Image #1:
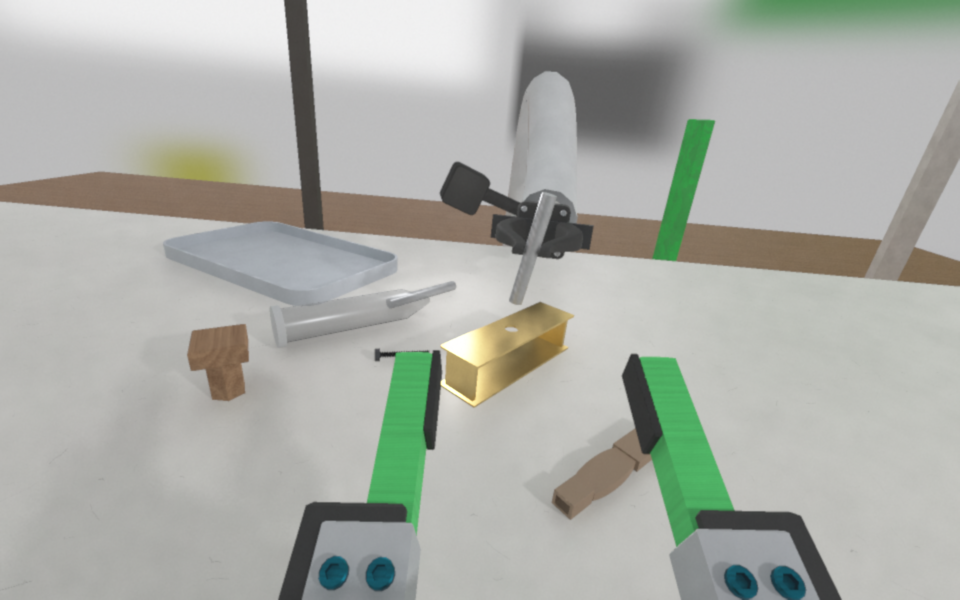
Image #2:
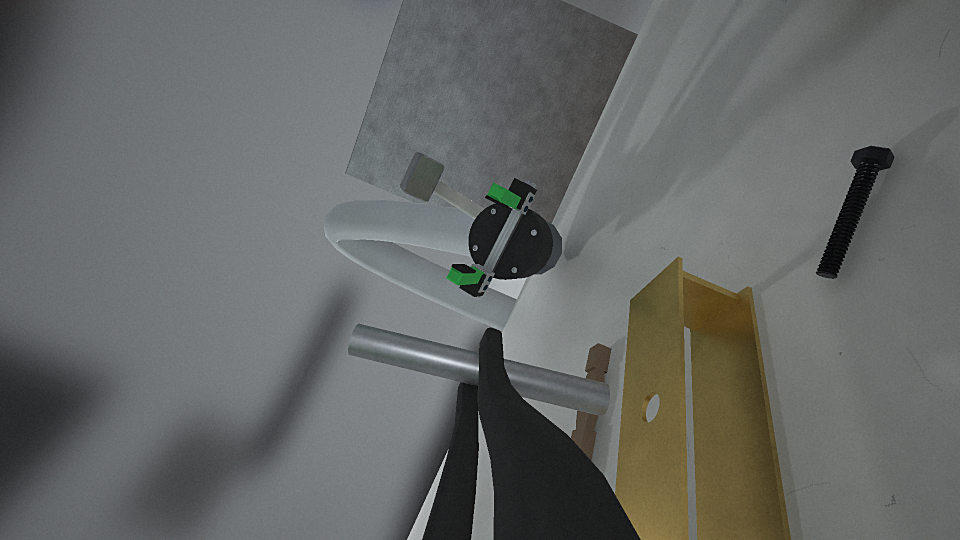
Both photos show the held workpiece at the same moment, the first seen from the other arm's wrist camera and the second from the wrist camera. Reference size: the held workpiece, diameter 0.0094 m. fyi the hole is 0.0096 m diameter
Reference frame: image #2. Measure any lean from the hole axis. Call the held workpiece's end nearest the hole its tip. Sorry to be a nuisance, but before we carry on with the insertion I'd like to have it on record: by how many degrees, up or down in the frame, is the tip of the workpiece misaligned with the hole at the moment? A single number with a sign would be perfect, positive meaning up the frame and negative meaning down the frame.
+8.7°

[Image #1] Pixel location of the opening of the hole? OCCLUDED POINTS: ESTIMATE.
(511, 328)

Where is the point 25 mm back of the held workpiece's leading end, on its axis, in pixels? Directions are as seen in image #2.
(520, 379)

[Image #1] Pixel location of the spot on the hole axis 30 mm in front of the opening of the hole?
(516, 288)

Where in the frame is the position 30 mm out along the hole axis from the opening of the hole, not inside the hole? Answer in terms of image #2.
(561, 370)

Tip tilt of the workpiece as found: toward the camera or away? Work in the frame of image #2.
As found, the tip is tilted 4.3° toward the camera.

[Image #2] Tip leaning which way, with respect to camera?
Toward the camera.

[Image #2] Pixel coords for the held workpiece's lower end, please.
(603, 399)

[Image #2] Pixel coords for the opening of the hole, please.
(650, 406)

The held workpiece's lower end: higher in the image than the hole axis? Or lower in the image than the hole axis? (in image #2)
Lower

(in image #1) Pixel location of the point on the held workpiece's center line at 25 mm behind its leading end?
(525, 268)

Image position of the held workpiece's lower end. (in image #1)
(515, 301)

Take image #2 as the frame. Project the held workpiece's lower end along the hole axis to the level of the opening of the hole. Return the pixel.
(657, 421)

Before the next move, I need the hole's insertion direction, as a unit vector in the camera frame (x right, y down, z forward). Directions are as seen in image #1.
[-0.08, 0.91, 0.40]

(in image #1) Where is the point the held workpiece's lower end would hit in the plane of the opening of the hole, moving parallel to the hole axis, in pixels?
(512, 323)

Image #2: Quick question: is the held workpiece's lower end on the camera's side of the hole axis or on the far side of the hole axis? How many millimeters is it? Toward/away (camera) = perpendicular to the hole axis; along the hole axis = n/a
6.1 mm to the camera's side

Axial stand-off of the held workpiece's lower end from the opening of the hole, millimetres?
17.1 mm

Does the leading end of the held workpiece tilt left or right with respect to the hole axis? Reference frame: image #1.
Left

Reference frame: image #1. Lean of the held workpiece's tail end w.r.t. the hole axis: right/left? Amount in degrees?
9.8° right
